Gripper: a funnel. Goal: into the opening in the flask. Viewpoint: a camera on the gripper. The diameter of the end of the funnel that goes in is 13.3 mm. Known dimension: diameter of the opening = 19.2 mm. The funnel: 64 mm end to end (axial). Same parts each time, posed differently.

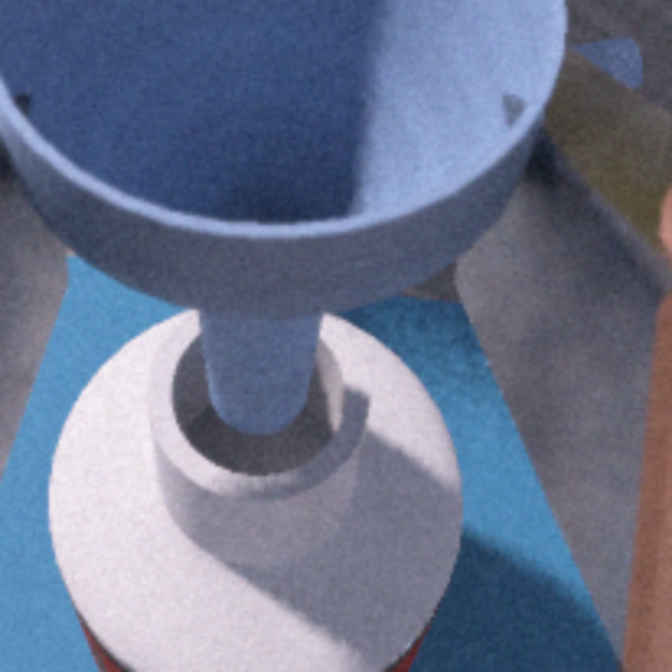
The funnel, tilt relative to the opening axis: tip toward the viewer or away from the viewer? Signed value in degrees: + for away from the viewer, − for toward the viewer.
0.0
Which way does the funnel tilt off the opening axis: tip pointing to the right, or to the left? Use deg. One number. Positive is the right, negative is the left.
0.0
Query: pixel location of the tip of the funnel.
(258, 387)
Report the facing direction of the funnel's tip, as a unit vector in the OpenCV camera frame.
[0.00, 0.61, 0.79]

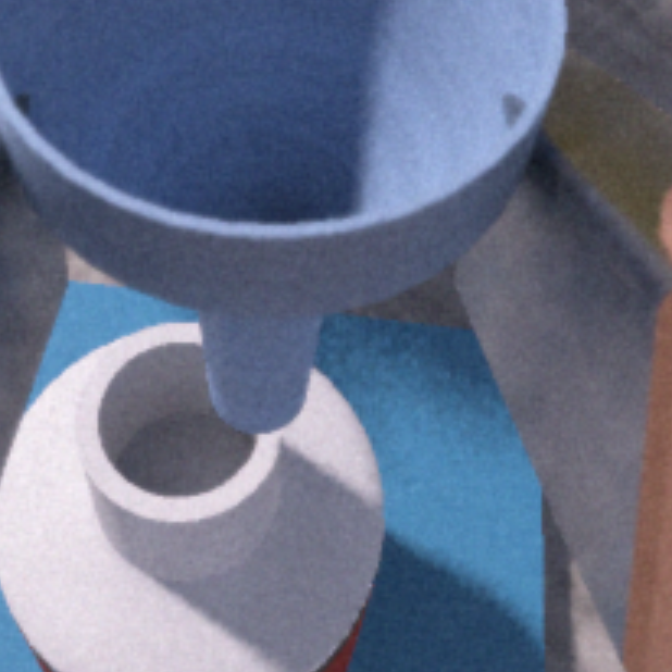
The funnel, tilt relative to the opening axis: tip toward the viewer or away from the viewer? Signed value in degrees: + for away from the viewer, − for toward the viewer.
0.0
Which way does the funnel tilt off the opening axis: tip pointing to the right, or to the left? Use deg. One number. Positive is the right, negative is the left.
0.0
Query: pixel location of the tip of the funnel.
(258, 387)
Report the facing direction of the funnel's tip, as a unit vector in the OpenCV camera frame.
[0.00, 0.61, 0.79]

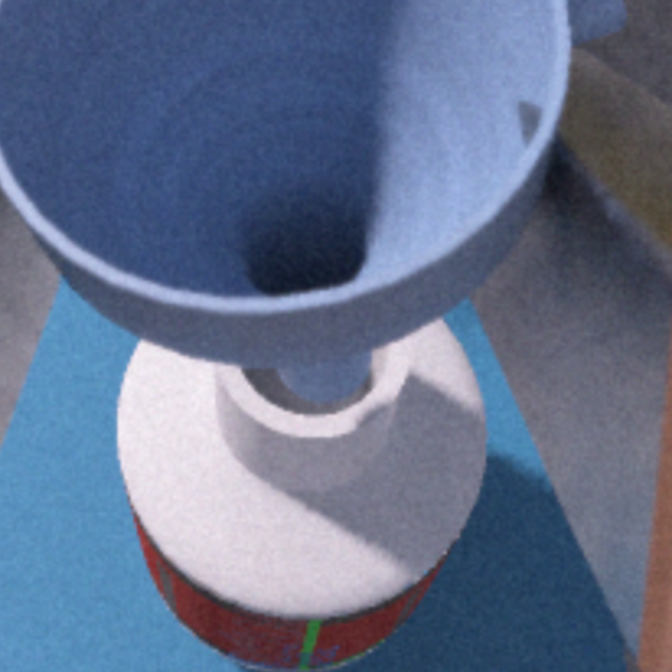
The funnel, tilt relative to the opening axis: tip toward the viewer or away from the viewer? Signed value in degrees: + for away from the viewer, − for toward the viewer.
3.7
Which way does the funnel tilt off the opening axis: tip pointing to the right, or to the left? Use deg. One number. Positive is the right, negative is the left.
6.6
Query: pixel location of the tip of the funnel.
(323, 356)
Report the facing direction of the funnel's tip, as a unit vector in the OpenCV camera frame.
[0.12, 0.51, 0.85]

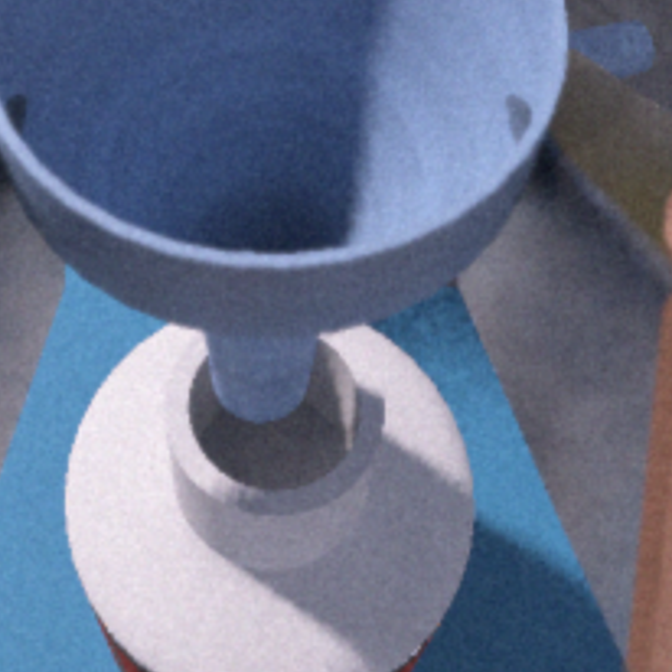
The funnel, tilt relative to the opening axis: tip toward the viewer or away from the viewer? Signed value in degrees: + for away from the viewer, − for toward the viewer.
0.0
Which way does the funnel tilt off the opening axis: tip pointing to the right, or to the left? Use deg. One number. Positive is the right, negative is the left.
0.3
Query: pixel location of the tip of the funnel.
(260, 375)
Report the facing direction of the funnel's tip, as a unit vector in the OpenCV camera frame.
[0.00, 0.57, 0.82]

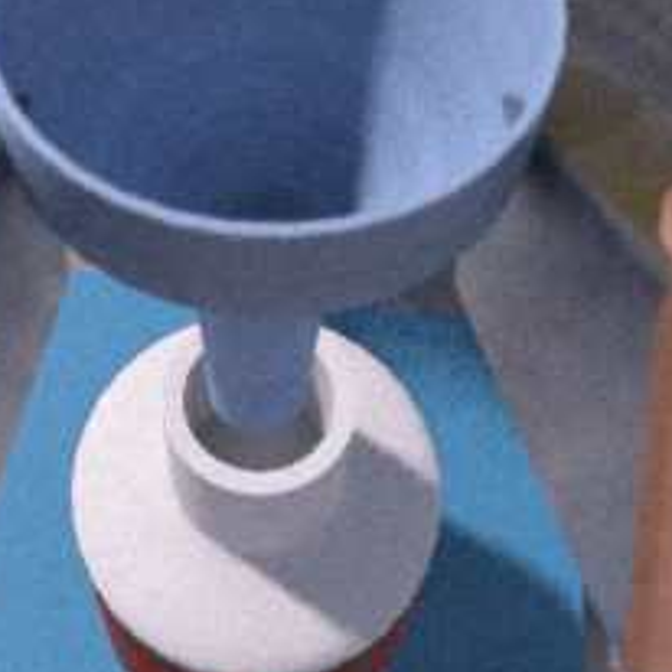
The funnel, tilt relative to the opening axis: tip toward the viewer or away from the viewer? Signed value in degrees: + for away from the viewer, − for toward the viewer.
-0.1
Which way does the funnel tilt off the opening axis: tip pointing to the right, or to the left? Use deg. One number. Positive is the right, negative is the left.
0.0
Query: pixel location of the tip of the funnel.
(257, 388)
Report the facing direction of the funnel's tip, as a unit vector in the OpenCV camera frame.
[0.00, 0.61, 0.79]

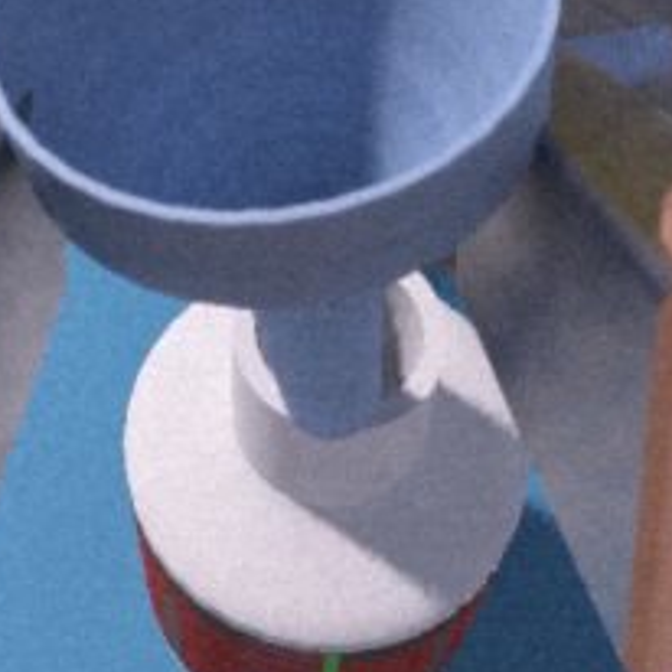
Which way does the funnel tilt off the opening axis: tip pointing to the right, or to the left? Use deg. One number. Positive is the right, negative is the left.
7.6
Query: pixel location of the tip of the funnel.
(331, 393)
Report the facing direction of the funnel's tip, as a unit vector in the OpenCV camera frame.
[0.13, 0.62, 0.77]

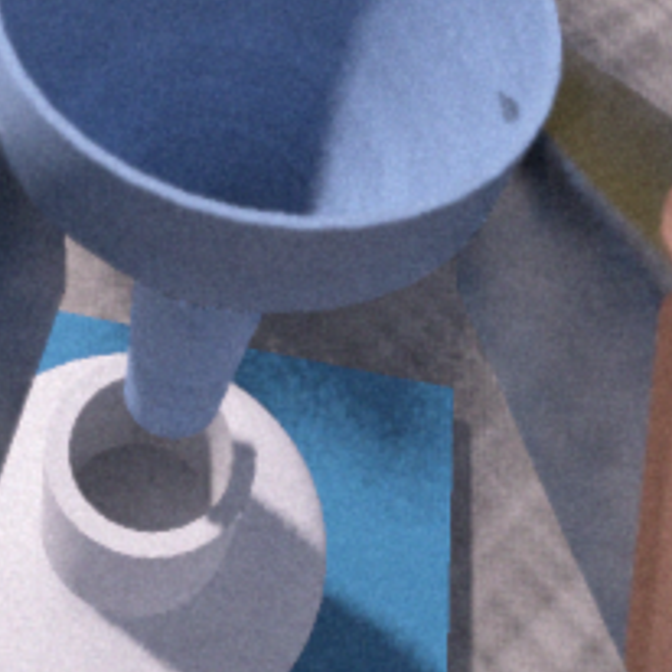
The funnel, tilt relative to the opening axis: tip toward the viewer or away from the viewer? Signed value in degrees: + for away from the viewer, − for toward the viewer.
0.0
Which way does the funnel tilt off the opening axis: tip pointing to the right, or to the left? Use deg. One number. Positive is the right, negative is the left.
-0.2
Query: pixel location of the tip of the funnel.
(173, 391)
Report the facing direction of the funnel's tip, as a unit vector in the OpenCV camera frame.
[-0.16, 0.62, 0.77]
